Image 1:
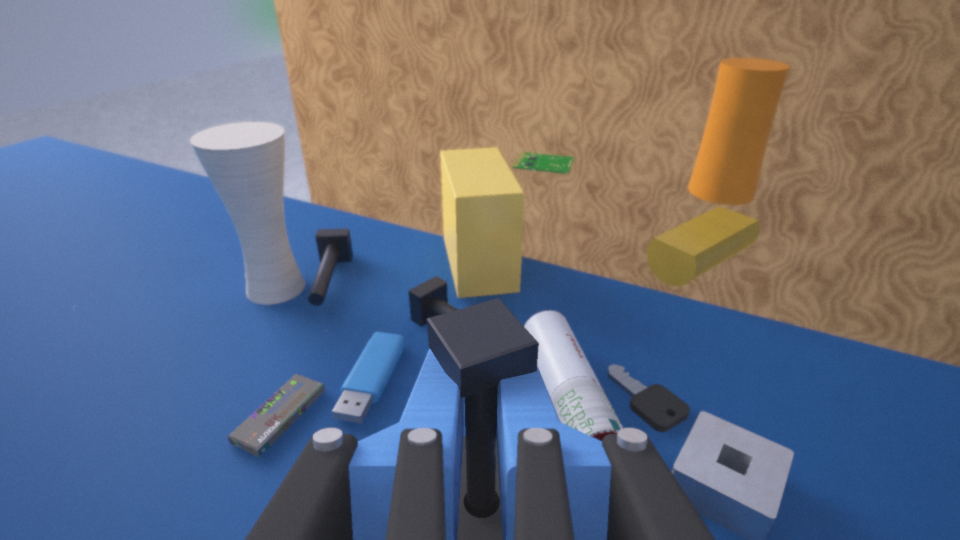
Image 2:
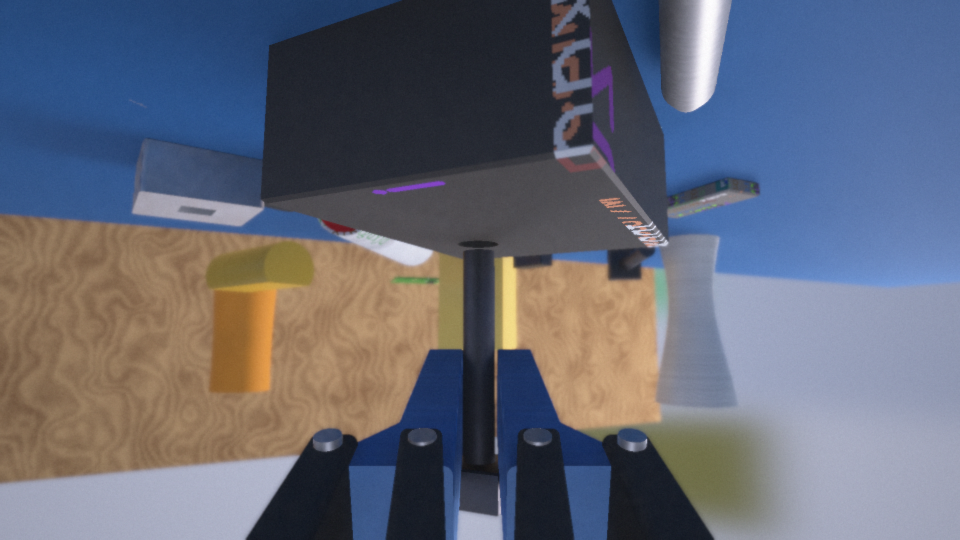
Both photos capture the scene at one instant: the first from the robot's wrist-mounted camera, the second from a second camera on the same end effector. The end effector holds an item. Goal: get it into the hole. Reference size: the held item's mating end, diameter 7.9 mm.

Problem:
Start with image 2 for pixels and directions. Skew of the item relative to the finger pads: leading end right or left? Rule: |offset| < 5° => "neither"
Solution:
neither
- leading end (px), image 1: (480, 496)
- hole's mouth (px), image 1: (481, 501)
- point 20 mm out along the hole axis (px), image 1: (481, 454)
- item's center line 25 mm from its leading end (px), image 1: (480, 435)
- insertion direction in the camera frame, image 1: [0.00, 0.85, 0.53]
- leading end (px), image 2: (478, 251)
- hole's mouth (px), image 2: (478, 244)
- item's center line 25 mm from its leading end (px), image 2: (478, 352)
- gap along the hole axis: 2 mm
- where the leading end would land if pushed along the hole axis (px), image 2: (479, 244)
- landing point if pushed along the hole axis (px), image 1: (480, 500)
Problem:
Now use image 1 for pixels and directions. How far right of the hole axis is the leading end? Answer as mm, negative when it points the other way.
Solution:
0
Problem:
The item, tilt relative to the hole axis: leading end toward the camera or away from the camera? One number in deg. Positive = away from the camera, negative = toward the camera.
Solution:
0
